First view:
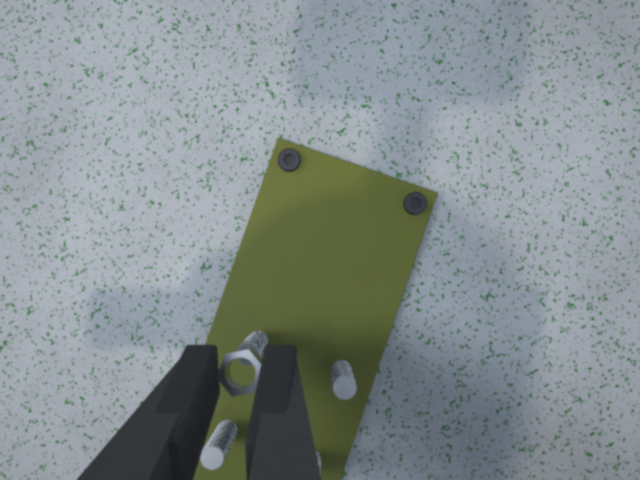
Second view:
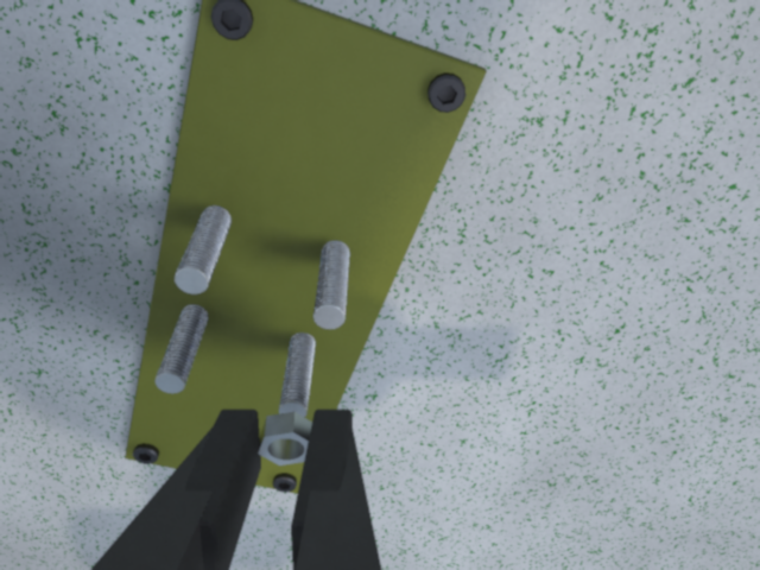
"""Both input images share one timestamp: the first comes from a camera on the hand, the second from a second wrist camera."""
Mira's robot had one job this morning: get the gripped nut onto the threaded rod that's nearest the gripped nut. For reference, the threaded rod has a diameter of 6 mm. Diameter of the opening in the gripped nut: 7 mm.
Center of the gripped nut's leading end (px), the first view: [244, 370]
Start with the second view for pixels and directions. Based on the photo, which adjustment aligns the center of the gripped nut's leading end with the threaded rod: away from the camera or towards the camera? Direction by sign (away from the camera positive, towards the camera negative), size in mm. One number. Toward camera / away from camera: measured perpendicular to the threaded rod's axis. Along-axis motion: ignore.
2.6
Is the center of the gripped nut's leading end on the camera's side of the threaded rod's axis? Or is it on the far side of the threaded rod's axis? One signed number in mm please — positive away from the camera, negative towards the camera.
-2.6
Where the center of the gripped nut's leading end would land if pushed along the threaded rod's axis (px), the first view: [248, 365]
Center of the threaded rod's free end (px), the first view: [248, 354]
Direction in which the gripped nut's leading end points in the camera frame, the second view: [-0.05, -0.65, 0.76]
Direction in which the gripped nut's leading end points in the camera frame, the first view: [0.05, 0.12, 0.99]
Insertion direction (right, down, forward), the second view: [0.00, -0.59, 0.80]
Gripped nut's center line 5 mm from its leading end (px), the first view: [240, 373]
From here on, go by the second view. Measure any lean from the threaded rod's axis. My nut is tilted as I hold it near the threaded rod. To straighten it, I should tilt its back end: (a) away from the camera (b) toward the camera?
b
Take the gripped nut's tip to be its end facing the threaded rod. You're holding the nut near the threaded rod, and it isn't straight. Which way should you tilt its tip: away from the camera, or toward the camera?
away
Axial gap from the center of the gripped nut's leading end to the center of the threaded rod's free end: 6.4 mm
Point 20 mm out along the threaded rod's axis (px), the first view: [235, 370]
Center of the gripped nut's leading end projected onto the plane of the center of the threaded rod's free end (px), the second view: [291, 403]
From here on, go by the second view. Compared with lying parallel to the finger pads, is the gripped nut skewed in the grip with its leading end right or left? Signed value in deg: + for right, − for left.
-2.6
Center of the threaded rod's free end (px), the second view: [292, 412]
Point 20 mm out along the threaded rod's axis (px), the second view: [280, 495]
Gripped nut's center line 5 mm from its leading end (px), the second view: [286, 449]
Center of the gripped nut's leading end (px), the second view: [287, 427]
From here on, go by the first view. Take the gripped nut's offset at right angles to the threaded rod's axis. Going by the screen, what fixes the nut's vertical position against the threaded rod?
Bring it higher
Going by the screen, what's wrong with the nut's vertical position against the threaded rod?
It's low
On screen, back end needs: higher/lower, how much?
Lower, 4.3°
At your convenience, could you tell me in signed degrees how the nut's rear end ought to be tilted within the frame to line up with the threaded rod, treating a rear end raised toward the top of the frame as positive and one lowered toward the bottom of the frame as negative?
-4.3°
